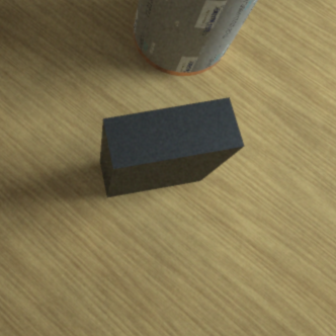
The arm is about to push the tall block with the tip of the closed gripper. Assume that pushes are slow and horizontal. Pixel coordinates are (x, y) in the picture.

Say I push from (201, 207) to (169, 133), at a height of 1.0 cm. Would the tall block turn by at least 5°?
Yes.
